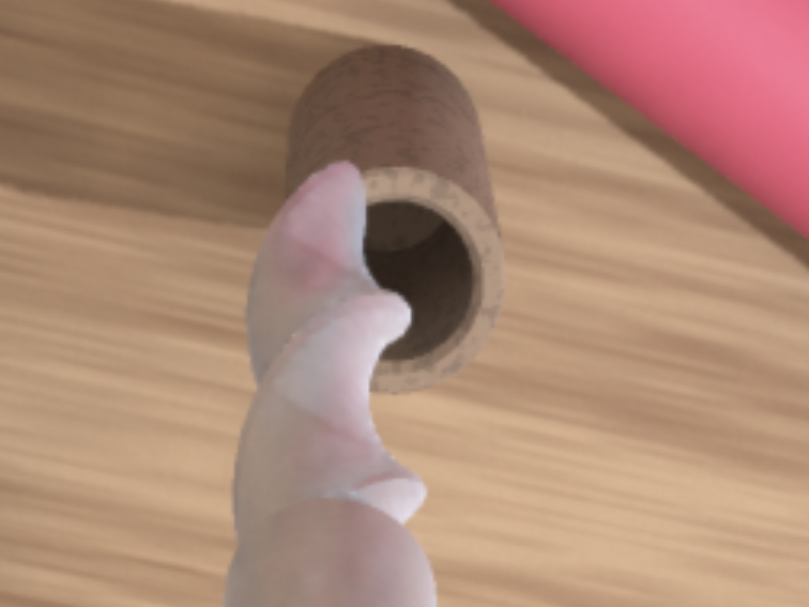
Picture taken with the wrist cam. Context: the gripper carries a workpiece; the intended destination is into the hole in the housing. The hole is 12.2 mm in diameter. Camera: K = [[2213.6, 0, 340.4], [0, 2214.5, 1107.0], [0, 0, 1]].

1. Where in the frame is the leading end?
[328, 237]
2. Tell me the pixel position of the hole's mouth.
[393, 286]
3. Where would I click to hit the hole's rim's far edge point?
[396, 365]
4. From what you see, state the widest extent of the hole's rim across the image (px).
163 px
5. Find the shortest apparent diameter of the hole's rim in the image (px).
159 px
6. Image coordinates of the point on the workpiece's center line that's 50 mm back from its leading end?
[329, 530]
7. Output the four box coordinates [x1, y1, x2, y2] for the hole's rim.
[314, 203, 474, 364]
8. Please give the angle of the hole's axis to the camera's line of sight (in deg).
19°
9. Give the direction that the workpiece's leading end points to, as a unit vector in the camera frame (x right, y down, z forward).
[-0.01, -0.64, 0.77]
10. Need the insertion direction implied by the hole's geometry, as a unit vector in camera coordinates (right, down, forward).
[-0.01, -0.64, 0.77]
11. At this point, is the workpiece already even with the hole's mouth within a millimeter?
Yes
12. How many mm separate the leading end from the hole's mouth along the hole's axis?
0 mm
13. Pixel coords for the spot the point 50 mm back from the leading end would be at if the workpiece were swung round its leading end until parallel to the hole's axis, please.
[329, 530]
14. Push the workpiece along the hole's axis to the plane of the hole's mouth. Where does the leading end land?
[328, 237]
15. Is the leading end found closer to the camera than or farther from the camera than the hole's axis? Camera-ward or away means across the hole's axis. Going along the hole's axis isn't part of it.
Closer
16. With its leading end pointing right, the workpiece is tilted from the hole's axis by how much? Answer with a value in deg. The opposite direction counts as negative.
0
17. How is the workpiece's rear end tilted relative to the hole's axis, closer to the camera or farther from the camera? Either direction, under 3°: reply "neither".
neither
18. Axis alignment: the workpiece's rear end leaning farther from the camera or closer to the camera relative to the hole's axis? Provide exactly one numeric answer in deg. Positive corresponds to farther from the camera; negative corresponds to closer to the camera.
0
